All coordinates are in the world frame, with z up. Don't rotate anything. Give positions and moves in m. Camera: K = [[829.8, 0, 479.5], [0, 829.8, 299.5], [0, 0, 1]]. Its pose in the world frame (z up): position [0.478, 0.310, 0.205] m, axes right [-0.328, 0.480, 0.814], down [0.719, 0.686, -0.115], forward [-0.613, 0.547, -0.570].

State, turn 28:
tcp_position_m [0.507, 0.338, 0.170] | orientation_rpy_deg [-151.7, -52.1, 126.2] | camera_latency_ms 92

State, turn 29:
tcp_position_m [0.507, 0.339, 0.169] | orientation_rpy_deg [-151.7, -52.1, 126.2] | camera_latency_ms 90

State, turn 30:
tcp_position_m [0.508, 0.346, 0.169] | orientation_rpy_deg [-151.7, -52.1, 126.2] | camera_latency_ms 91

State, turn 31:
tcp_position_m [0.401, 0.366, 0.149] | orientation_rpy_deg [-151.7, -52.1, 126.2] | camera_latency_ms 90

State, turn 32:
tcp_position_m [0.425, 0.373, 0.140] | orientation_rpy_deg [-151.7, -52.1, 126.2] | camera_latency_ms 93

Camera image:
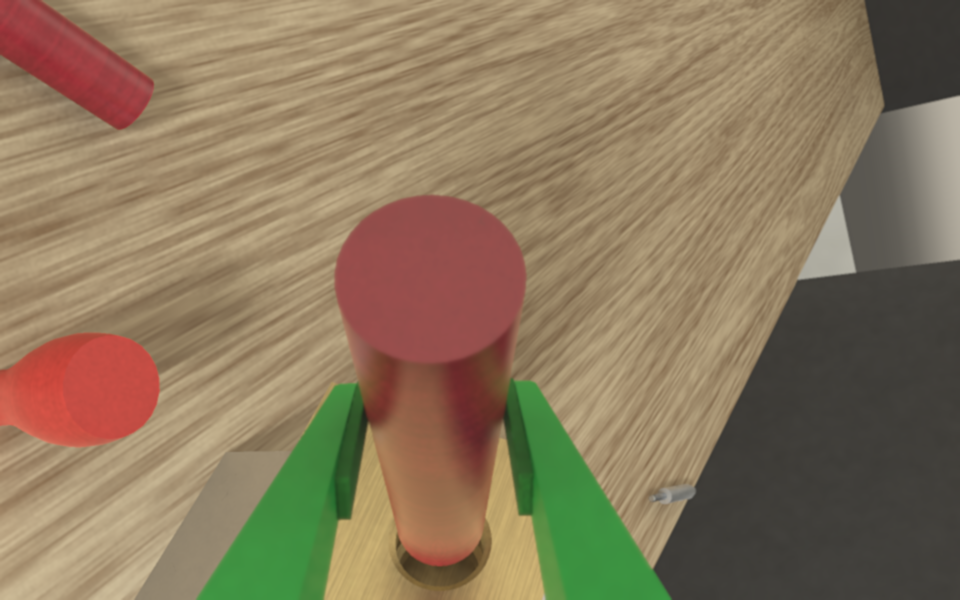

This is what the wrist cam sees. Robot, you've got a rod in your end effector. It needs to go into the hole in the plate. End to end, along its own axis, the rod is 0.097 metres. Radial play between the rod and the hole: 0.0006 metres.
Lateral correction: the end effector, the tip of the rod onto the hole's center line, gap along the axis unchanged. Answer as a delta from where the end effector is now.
[0.000, 0.000, 0.000]

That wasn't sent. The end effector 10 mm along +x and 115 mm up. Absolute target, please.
[0.435, 0.373, 0.255]

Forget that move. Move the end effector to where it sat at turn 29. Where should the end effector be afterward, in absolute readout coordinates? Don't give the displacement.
[0.507, 0.339, 0.169]
